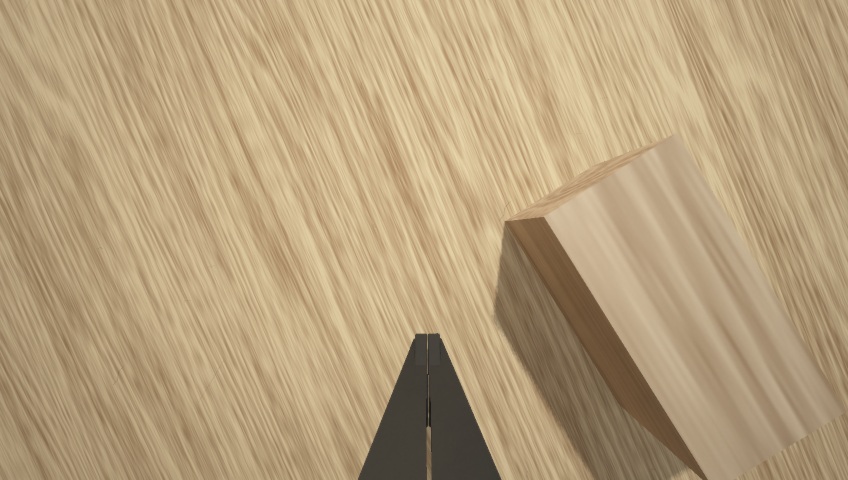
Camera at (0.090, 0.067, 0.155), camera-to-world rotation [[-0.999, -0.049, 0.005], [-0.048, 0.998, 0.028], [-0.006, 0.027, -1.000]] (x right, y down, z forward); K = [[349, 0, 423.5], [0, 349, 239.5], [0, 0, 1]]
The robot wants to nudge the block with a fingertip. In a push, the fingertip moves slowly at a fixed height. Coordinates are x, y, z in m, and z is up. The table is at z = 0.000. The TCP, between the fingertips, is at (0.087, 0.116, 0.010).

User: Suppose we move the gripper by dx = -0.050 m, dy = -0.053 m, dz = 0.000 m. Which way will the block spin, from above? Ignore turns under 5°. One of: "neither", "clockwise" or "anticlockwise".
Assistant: clockwise

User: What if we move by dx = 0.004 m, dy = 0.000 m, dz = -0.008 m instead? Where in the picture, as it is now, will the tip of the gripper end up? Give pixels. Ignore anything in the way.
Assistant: (419, 340)
